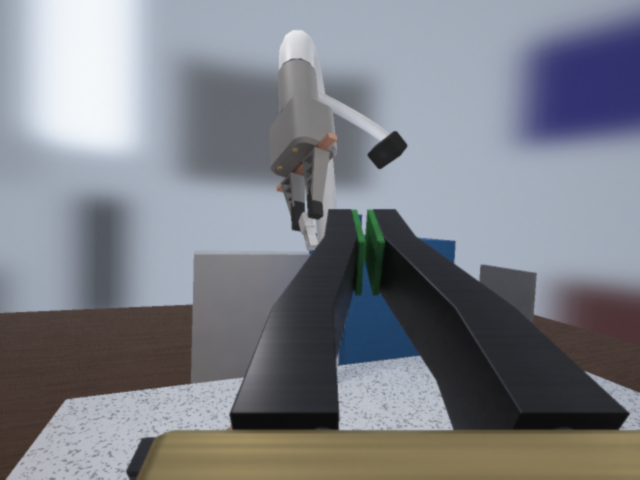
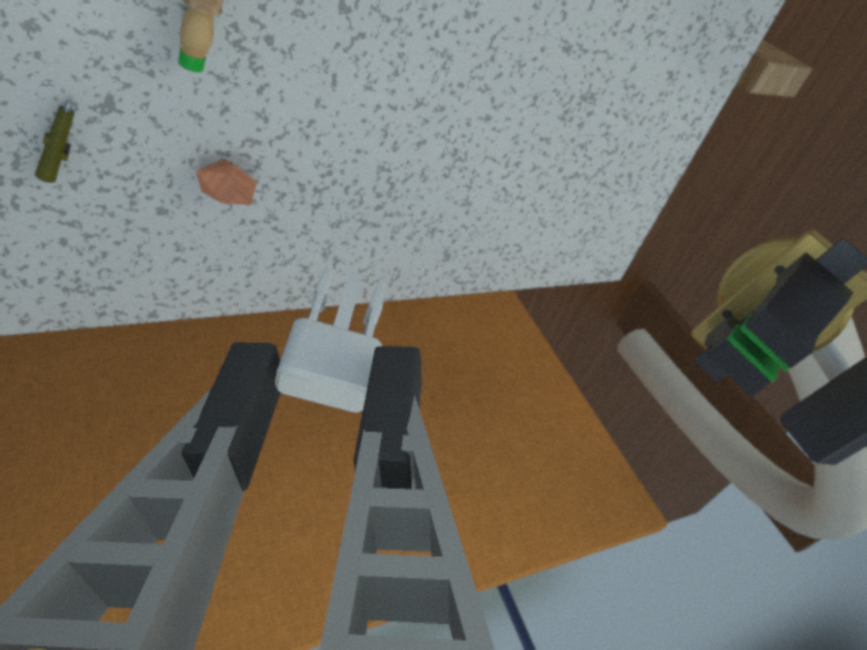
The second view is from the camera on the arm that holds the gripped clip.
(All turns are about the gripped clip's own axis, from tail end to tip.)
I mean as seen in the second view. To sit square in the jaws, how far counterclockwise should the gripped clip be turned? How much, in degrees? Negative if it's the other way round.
+19.4

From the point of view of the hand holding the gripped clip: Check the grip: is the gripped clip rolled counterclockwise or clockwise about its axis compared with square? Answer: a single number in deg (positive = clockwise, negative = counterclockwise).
+19.4

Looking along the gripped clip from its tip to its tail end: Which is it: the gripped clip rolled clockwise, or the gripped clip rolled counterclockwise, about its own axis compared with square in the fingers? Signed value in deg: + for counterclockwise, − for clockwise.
+19.4

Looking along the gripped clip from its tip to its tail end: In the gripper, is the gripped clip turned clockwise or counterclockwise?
Counterclockwise
